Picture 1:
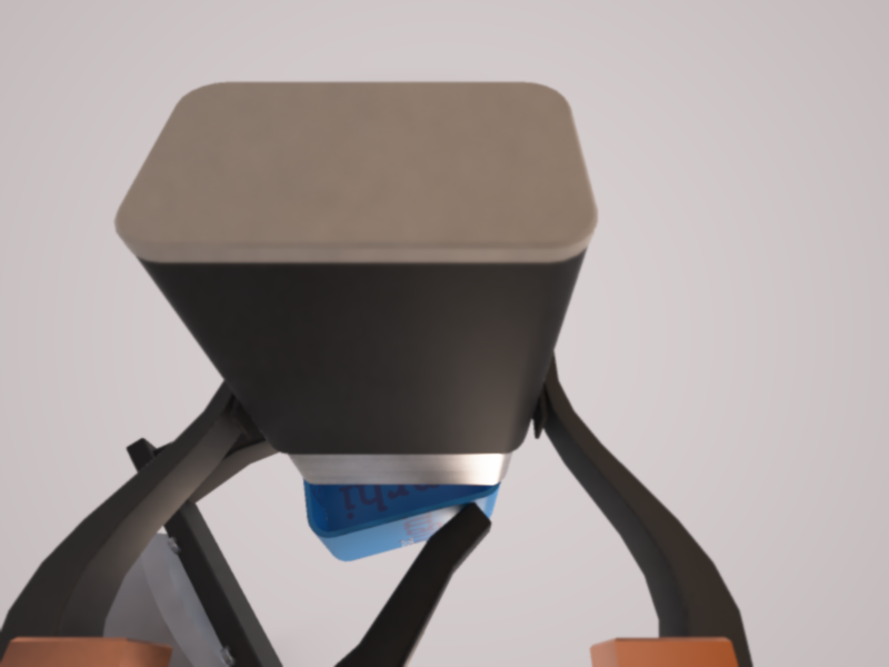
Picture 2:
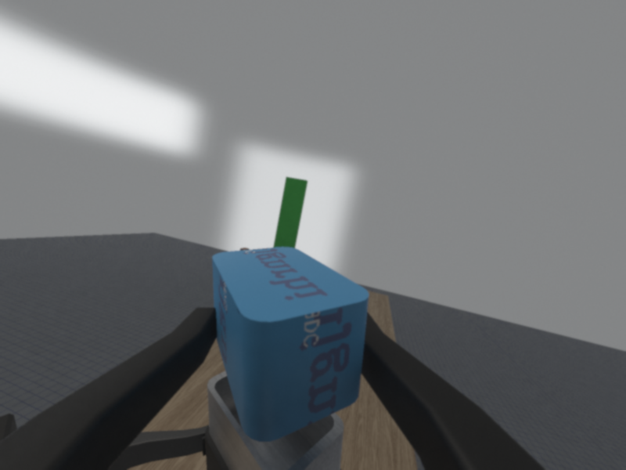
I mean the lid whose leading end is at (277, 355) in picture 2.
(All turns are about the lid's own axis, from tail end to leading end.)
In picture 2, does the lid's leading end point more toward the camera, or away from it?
away
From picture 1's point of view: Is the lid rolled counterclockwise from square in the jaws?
no
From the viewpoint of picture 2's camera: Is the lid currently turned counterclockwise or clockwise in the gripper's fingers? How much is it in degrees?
25° counterclockwise
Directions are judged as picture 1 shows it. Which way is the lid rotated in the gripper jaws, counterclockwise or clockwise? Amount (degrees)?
25° clockwise
